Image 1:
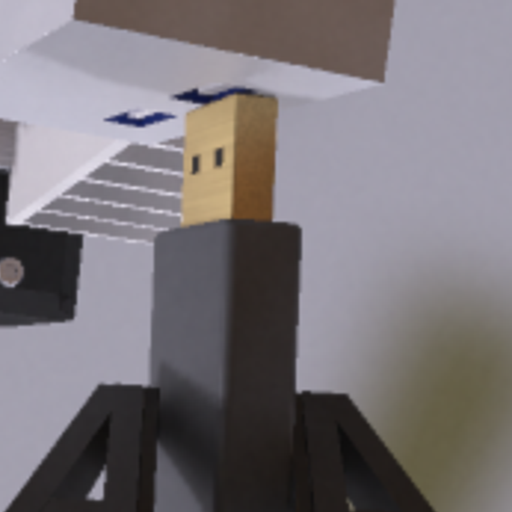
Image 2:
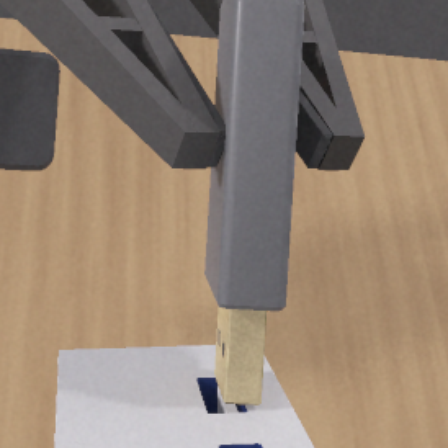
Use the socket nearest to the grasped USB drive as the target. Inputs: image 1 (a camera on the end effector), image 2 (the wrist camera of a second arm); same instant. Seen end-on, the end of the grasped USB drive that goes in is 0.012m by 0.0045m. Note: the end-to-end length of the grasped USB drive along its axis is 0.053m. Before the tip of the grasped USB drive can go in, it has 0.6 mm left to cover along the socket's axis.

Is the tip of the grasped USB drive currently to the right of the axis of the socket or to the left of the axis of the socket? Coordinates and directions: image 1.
Right
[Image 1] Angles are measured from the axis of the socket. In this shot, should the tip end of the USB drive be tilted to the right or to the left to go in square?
It should be tilted to the right.
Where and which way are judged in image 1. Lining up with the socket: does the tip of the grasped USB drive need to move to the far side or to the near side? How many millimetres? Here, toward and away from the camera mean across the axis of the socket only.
0.8 mm to the near side
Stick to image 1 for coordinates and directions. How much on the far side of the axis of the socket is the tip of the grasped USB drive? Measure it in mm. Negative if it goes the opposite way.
0.8
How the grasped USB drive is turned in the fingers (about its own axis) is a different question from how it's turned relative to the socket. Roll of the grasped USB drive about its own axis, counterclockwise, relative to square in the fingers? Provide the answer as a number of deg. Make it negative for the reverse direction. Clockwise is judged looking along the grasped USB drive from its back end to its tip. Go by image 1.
-23
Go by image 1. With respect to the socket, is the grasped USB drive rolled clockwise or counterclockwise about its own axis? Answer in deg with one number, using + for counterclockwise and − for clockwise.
-2
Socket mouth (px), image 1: (212, 94)
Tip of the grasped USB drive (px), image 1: (230, 104)
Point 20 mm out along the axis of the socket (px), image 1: (186, 300)
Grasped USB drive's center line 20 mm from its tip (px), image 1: (221, 310)
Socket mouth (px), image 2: (220, 394)
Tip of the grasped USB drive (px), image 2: (236, 389)
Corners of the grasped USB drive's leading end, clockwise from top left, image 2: (214, 374), (248, 376), (261, 406), (223, 404)
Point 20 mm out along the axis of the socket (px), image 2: (219, 235)
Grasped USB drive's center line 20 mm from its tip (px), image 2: (246, 229)
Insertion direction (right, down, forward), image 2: [0.02, 1.00, 0.09]
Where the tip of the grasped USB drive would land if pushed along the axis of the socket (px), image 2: (236, 394)
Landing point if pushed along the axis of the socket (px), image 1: (231, 98)
